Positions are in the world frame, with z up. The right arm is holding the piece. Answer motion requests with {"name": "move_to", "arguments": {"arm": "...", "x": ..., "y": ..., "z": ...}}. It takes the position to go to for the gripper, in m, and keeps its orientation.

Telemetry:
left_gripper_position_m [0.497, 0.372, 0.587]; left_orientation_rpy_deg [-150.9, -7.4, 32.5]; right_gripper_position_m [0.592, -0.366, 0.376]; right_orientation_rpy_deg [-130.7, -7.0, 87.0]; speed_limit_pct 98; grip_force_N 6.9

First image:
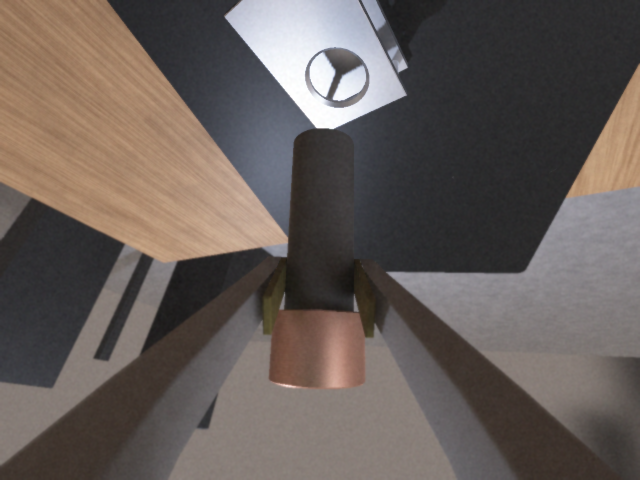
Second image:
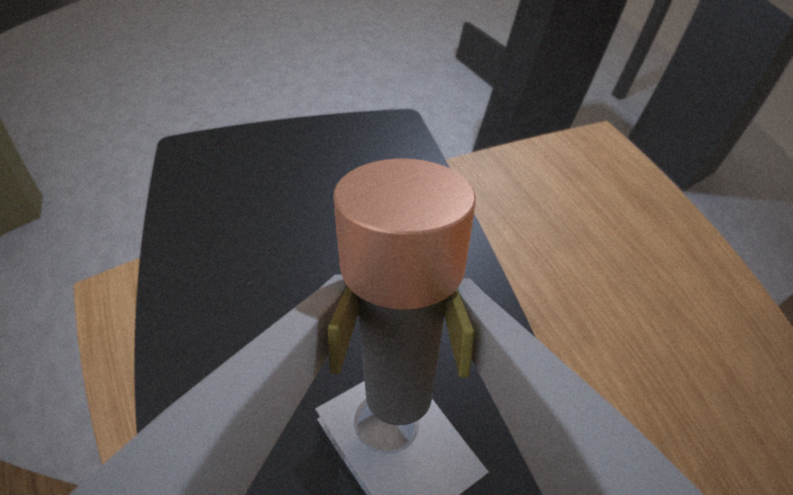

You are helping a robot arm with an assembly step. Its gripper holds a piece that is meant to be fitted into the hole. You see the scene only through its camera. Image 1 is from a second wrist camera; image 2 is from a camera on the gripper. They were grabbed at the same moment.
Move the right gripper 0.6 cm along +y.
{"name": "move_to", "arguments": {"arm": "right", "x": 0.592, "y": -0.360, "z": 0.376}}
